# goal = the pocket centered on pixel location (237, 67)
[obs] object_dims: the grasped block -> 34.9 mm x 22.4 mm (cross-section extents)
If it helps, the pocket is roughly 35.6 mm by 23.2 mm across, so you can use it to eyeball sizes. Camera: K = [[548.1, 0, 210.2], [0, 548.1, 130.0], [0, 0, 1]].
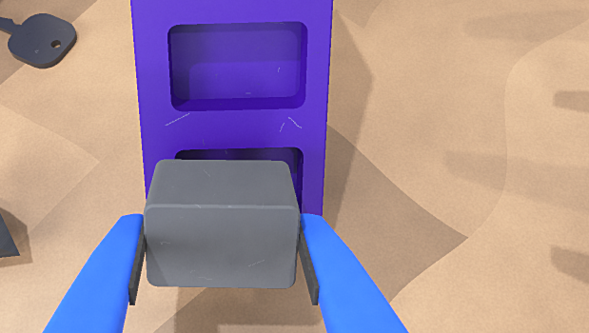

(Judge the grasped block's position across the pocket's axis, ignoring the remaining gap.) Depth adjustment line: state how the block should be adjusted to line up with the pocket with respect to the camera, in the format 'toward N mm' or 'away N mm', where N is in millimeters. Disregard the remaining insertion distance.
toward 32.9 mm
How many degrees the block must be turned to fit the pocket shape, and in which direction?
2° counterclockwise
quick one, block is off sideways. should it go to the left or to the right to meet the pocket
to the right
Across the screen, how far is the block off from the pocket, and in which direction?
7.2 mm to the left
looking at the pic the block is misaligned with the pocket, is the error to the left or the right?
to the left
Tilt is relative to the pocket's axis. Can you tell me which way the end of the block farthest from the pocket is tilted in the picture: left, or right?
Left
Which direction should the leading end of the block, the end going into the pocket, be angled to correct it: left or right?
left
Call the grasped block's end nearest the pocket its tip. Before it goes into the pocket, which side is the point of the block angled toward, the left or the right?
It's angled toward the right.
